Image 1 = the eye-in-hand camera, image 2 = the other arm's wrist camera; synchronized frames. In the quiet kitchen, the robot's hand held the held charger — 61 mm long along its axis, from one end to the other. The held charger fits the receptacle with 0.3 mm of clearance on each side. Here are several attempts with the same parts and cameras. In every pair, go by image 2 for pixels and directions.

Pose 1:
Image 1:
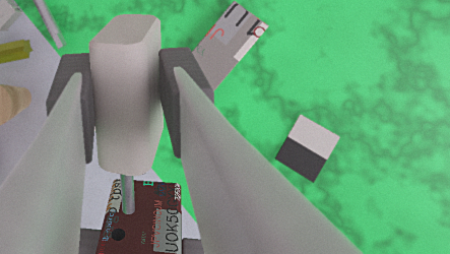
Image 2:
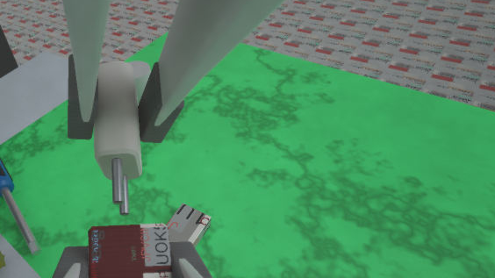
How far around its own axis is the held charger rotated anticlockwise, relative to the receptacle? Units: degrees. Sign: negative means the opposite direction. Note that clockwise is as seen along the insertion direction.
-7

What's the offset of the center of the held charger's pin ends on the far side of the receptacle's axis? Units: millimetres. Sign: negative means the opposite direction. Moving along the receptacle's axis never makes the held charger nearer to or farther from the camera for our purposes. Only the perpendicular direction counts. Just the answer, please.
0.0

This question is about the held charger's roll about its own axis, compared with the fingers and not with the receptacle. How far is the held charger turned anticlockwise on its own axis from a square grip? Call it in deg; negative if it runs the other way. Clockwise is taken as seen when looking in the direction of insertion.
-17

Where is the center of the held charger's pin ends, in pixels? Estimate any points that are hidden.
(121, 209)

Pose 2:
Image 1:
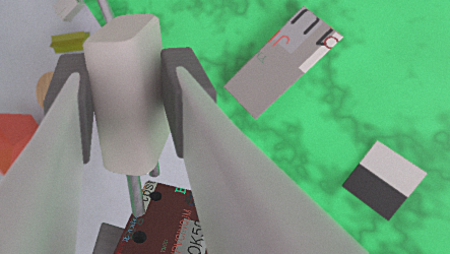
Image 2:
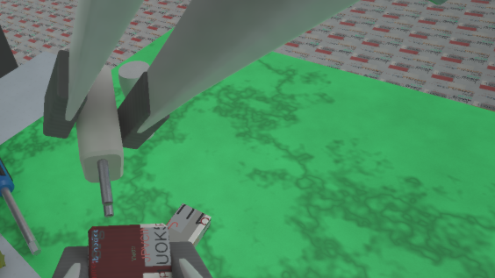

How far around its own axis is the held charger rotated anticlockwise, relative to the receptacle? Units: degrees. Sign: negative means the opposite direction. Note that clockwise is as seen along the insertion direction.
1

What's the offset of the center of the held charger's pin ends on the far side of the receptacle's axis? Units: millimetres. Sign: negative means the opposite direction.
0.0

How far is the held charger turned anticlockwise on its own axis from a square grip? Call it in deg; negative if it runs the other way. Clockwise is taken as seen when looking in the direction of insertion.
-22

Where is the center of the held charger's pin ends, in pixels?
(108, 211)

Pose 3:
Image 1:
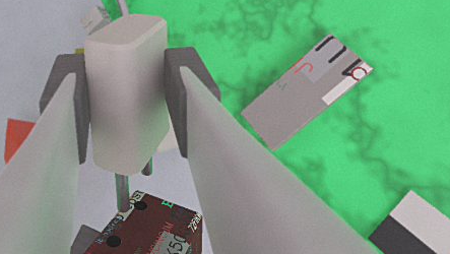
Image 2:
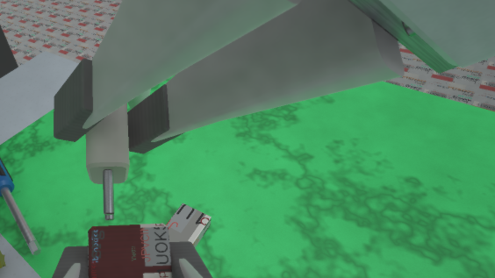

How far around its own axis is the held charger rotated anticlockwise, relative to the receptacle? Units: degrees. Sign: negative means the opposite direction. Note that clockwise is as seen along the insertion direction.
2

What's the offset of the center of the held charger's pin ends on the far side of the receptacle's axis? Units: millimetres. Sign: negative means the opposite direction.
6.2

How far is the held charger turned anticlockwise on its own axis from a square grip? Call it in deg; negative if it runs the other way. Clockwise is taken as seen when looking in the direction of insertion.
-30

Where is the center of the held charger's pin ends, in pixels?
(109, 217)
